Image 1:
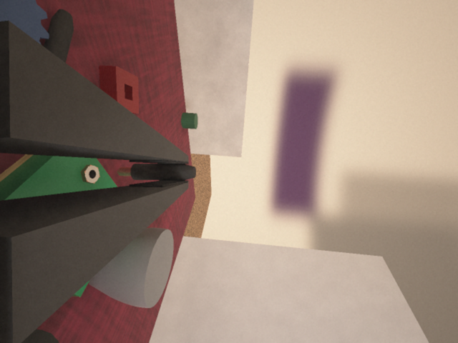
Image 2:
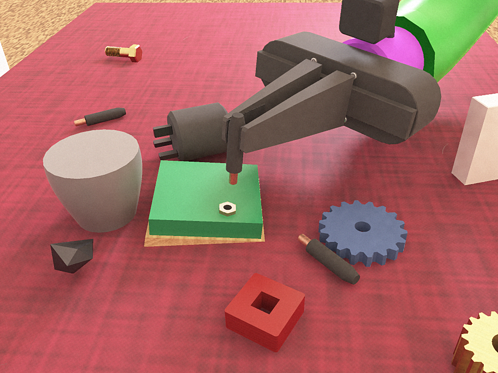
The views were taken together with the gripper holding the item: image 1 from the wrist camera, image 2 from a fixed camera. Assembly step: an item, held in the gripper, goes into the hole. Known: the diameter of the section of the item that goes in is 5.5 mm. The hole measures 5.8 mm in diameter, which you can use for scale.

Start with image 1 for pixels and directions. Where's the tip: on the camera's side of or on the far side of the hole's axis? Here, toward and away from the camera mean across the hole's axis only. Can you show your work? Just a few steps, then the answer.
Image 1: tip at [119, 171], hole at [92, 174]
Image 2: tip at [232, 183], hole at [227, 207]
Let g be the gap along the axis, d the offset away from image 1's camera, and s the offset downward in image 1
s ≈ -1.9 mm
In image 1 it looks 14.1 mm out along the axis: 0.74 g + 0.67 d + 0.01 s = 14.1
In image 2 it looks 15.9 mm out along the axis: 0.79 g - 0.45 d + 0.42 s = 15.9
Solving: g = 20.3 mm, d = -1.4 mm
Answer: Camera's side
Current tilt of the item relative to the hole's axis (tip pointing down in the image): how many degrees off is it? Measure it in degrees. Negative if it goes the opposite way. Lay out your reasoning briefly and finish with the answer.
Tip at [119, 171]
30 mm back along its center line: [164, 171]
If it were straight, that would be at [164, 171]
The difference has a component of 0.0 px up in the image
At about 1.62 px/mm, that's 0.0 / 1.62 = 0.0 mm
Its tail end leans asin(0.0 / 30) = 0° that way
Answer: 0
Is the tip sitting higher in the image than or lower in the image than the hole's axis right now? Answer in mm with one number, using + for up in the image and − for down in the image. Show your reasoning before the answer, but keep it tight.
Tip at [119, 171], hole at [92, 174]
Gap along the axis ≈ 20.4 mm
Pushed straight in, it lands at [90, 171]
Its miss has a component of 2.8 px up in the image
Scale that way ≈ 1.52 px/mm
Offset = 2.8 / 1.52 = 1.8 mm
Answer: 1.8
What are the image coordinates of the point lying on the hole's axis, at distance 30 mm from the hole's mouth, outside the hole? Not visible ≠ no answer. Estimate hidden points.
[134, 174]
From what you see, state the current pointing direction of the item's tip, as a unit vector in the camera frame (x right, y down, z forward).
[-0.99, -0.01, 0.13]
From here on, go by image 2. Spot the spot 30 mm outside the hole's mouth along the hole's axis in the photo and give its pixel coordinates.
[230, 170]
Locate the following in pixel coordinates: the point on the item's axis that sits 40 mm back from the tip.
[236, 129]
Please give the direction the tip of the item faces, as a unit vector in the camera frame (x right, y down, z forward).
[-0.08, 0.81, 0.58]
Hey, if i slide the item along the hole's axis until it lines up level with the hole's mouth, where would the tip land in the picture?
[231, 207]
